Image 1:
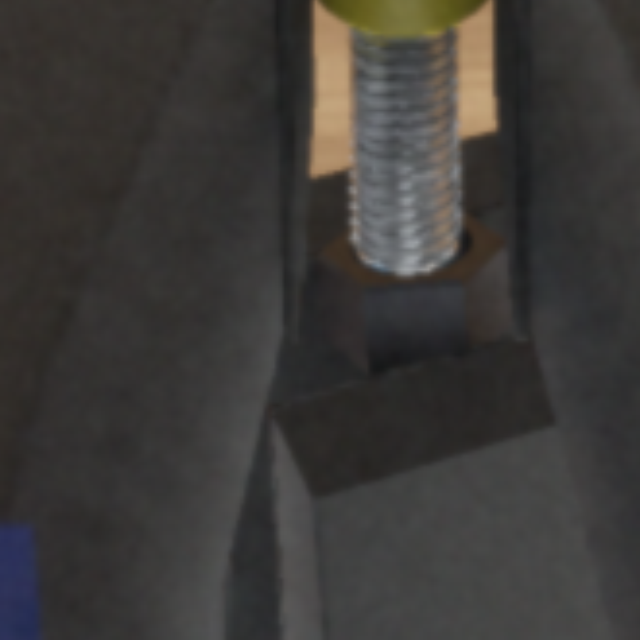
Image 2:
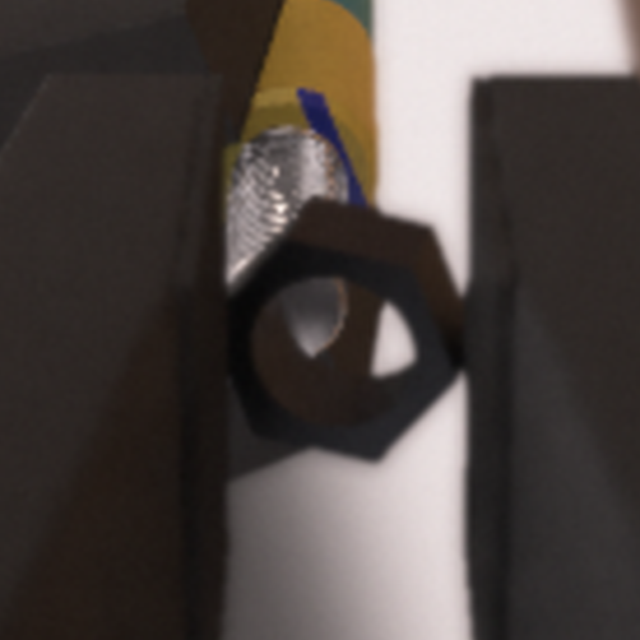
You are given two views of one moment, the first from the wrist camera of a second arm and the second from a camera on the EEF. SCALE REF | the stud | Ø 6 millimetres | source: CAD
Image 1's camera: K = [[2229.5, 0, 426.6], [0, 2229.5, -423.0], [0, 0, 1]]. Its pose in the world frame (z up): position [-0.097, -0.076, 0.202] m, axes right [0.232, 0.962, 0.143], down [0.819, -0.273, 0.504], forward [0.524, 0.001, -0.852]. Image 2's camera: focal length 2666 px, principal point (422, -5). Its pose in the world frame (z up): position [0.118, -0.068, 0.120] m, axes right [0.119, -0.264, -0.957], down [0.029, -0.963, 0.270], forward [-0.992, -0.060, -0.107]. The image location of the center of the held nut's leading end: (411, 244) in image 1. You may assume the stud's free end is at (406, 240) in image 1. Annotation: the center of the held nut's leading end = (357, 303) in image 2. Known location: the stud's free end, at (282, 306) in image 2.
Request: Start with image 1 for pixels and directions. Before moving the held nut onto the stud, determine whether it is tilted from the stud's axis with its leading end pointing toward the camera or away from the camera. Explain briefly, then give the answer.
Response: Leading end at (411, 244)
10 mm back along its center line: (425, 407)
If it were straight, that would be at (413, 385)
The difference has a component of 25.8 px toward the camera
At about 12.2 px/mm, that's 25.8 / 12.2 = 2.1 mm
Its tail end leans asin(2.1 / 10) = 12° that way, so its leading end points away from the camera
=> Away
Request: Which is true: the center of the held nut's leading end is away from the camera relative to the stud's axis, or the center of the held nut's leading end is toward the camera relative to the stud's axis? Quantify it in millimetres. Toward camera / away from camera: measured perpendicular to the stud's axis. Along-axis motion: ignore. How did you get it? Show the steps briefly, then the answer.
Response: Image 1: leading end at (411, 244), stud at (406, 240)
Image 2: leading end at (357, 303), stud at (282, 306)
Let g be the gap along the axis, d the offset away from image 1's camera, and s the offset to the right in image 1
s ≈ 0.3 mm
In image 1 it looks 0.2 mm out along the axis: 0.79 g - 0.62 d = 0.2
In image 2 it looks 3.3 mm across the axis (right is positive): 0.91 d - 0.41 s = 3.3
Solving: g = 3.2 mm, d = 3.8 mm
=> Away, 3.8 mm
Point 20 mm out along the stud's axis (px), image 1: (408, 524)
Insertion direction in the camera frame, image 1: [0.00, -0.93, -0.37]
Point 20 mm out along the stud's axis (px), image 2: (271, 525)
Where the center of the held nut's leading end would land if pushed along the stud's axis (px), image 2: (357, 273)
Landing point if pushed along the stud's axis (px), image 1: (411, 197)
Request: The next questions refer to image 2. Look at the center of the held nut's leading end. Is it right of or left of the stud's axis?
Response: Right
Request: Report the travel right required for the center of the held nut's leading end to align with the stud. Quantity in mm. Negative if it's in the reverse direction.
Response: -3.4
